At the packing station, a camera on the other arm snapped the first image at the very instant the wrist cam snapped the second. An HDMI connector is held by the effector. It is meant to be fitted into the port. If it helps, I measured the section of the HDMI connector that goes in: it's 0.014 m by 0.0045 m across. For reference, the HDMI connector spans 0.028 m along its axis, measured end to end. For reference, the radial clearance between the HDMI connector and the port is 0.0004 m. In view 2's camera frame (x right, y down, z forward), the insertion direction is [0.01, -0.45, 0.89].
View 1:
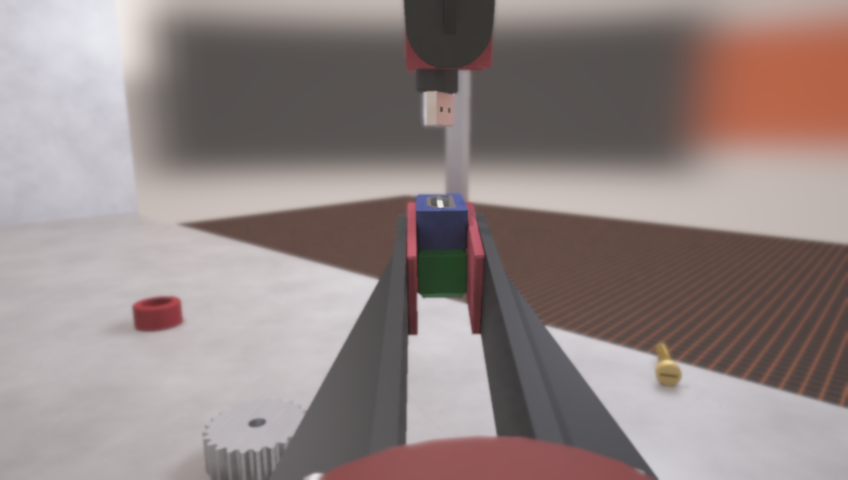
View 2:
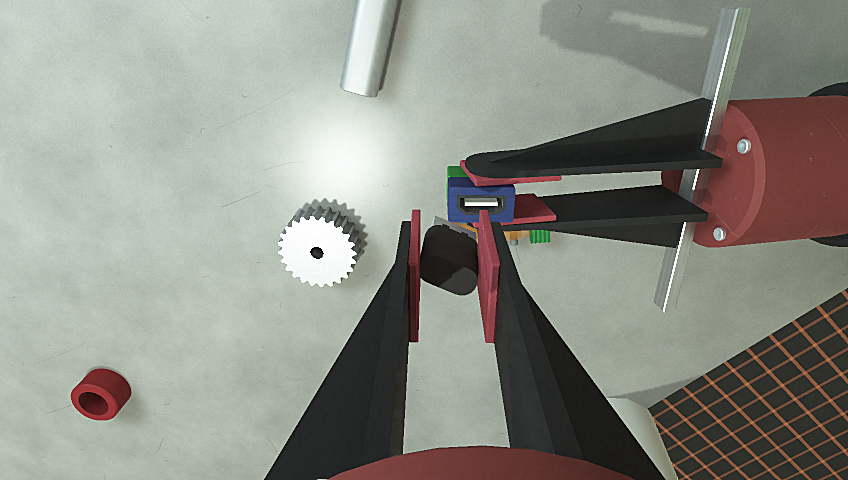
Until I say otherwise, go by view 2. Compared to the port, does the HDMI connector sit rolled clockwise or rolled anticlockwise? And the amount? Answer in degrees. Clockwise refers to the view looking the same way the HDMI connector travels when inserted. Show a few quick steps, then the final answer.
Across its tip, its midline runs from (432, 221) to (473, 238)
Matched to the port, that would run from (430, 228) to (475, 230)
So it's rolled about 23° clockwise
Final answer: 23 deg clockwise
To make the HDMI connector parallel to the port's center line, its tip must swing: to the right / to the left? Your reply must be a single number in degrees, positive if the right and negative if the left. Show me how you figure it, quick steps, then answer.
Tip at (452, 229)
20 mm back along its center line: (449, 260)
If it were straight, that would be at (455, 261)
The difference has a component of 5.9 px to the left
At about 3.62 px/mm, that's 5.9 / 3.62 = 1.6 mm
Its rear end leans asin(1.6 / 20) = 5° that way, so its tip points to the right
Final answer: -5
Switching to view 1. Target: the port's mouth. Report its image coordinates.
(440, 201)
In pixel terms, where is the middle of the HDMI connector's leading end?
(437, 125)
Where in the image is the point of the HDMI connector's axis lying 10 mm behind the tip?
(437, 88)
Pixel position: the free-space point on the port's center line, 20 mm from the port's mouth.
(440, 125)
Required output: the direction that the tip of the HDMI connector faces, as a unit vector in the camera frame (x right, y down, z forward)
[0.01, 0.98, 0.19]
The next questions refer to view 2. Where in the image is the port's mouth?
(481, 205)
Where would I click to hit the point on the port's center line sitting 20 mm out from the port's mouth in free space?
(486, 230)
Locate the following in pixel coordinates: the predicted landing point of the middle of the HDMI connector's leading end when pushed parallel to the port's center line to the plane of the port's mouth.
(450, 205)
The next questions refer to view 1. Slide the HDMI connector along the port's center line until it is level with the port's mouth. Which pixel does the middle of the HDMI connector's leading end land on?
(438, 194)
